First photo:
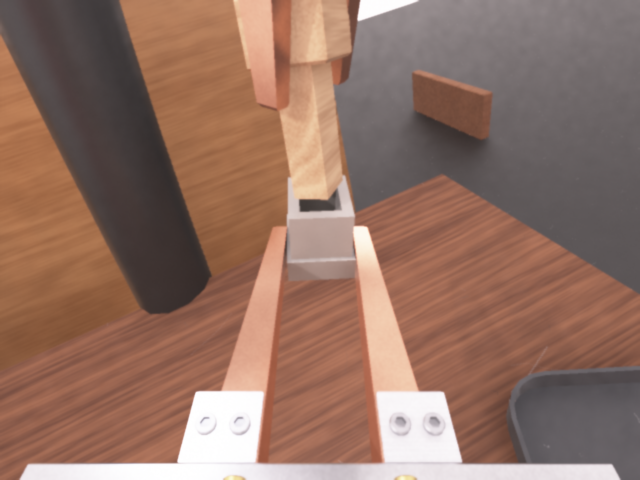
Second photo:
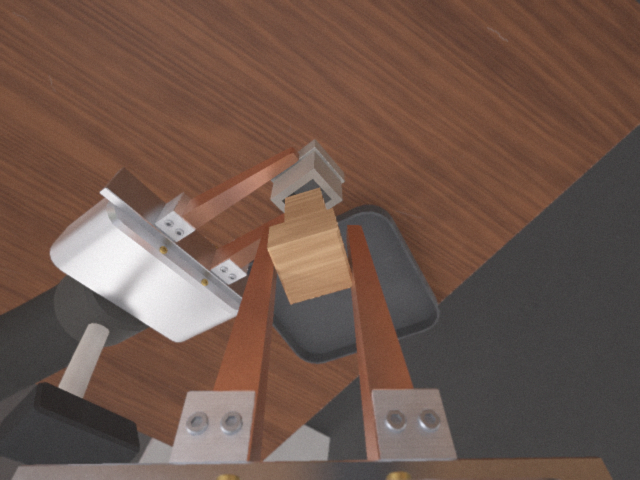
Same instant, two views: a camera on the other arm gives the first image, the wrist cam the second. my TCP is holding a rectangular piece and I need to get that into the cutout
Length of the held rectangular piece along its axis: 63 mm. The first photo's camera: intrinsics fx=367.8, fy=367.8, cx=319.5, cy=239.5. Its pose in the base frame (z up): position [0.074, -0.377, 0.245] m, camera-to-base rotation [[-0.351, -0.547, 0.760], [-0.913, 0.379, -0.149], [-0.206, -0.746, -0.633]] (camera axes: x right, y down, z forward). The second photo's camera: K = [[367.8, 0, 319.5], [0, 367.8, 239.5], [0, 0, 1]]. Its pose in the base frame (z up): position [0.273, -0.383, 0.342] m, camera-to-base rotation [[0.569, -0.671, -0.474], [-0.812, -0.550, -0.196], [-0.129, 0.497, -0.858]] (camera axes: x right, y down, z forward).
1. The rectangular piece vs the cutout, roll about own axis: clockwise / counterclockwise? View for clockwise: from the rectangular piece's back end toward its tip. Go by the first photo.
clockwise

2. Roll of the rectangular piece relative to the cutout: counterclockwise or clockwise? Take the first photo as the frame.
clockwise

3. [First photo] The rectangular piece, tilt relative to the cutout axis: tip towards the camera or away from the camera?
towards

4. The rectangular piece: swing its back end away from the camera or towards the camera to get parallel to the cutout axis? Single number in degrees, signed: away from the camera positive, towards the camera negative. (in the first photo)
-10

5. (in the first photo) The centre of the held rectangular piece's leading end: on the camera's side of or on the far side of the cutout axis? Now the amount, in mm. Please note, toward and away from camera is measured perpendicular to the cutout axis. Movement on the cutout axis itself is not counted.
0 mm

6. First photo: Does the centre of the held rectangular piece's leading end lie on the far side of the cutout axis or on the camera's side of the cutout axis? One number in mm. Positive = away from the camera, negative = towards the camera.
0

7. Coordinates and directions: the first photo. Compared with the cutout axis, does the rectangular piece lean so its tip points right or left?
right

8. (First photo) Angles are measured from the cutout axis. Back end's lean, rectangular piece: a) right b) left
b

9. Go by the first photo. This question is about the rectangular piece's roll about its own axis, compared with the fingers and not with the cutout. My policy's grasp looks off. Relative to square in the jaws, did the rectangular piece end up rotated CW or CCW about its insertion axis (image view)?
CCW
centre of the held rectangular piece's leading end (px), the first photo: (319, 189)
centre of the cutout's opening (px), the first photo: (318, 195)
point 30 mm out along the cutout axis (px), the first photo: (318, 119)
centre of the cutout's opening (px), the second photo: (306, 200)
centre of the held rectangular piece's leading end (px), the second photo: (306, 204)
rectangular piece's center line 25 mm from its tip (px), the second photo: (308, 224)
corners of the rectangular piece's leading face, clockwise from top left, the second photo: (284, 198), (319, 187), (326, 210), (292, 220)
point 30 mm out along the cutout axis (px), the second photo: (304, 236)
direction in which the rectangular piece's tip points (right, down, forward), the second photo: [-0.07, -0.46, 0.88]
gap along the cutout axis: 3 mm
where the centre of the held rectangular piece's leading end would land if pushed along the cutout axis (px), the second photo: (306, 200)
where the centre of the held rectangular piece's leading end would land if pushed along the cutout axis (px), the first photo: (319, 196)

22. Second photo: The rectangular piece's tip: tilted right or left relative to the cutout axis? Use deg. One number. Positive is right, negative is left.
-3
